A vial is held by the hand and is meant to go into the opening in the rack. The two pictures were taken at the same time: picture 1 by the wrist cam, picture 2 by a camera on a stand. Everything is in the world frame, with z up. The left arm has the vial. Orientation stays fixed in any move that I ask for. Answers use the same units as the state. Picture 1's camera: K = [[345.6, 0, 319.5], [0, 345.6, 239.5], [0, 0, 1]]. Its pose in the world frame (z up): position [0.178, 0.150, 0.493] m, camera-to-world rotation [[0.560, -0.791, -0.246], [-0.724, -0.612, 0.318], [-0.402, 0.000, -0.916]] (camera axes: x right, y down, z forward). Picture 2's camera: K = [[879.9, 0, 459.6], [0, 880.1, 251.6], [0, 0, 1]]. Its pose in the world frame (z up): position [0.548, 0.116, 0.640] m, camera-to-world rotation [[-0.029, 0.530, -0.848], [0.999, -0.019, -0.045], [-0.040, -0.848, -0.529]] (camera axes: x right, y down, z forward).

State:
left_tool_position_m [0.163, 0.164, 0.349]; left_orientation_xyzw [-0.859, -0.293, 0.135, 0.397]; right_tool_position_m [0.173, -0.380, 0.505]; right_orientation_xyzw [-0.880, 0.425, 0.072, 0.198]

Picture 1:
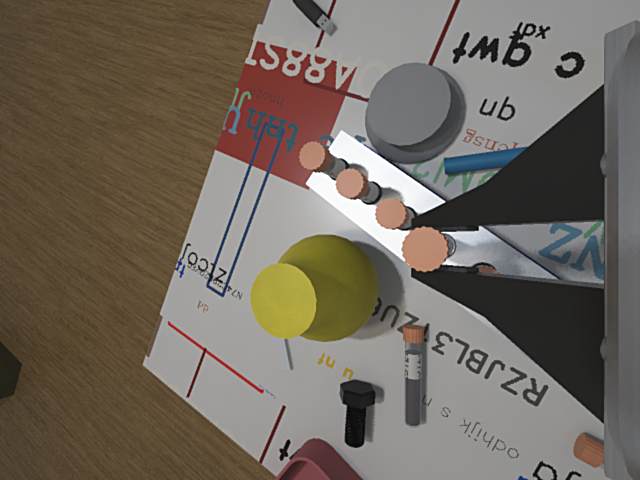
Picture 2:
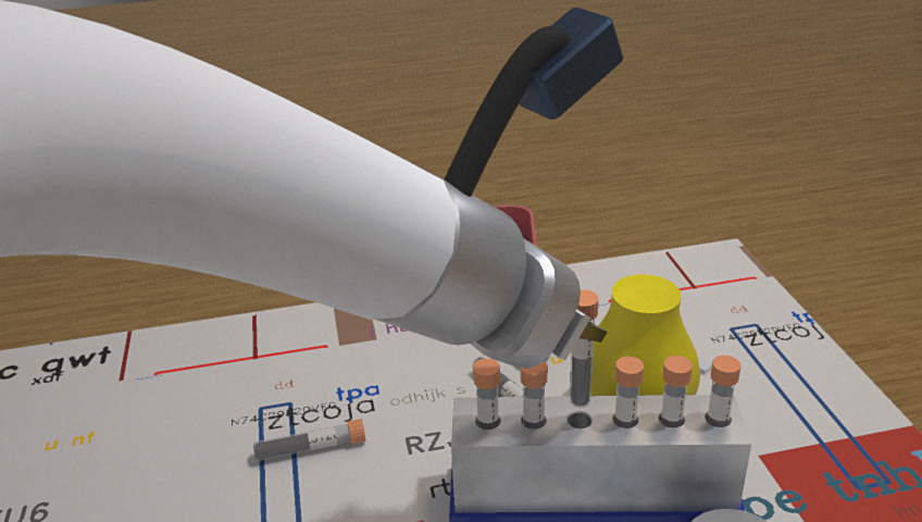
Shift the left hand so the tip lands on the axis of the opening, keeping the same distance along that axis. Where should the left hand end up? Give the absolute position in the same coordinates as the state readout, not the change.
[0.162, 0.164, 0.349]

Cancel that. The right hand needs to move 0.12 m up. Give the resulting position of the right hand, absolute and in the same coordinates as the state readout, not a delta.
[0.173, -0.380, 0.625]
